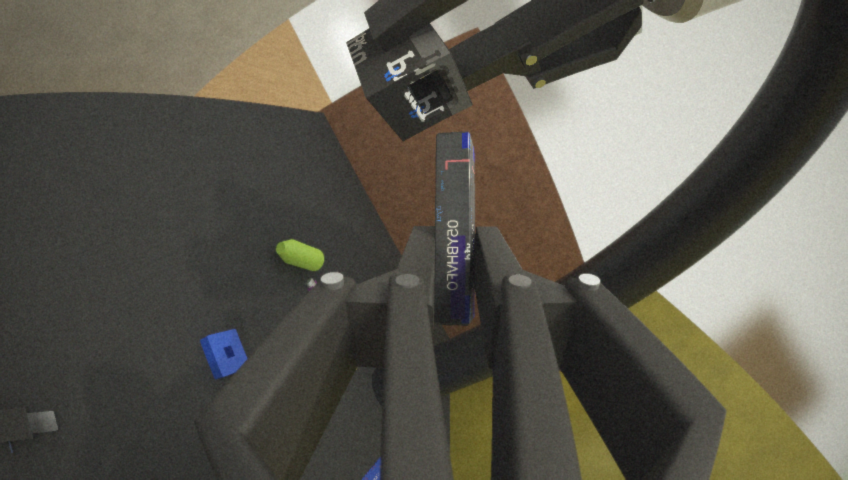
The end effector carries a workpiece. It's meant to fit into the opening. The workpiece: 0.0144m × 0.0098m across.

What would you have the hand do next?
Tilt the workpiece's back end 25° right and 10° closer to the camera, pivoting on its tip. Turn it 5° counterclockwise, as seen from its back end. Move the workpiece 10.3 mm closer to the camera. Then guide it straight in.
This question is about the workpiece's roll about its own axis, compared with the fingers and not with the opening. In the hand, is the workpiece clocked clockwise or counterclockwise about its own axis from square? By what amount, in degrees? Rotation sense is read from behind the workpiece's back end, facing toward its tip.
Counterclockwise, 11°
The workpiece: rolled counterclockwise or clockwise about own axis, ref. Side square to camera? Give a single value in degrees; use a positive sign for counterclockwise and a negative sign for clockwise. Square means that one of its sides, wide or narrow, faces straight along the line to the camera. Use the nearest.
8
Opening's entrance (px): [432, 95]
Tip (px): [456, 140]
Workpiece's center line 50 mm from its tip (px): [455, 307]
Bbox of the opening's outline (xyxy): [407, 71, 455, 117]
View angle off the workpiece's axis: 68°
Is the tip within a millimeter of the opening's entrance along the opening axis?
No
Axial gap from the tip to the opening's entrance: 11.4 mm
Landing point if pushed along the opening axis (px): [442, 114]
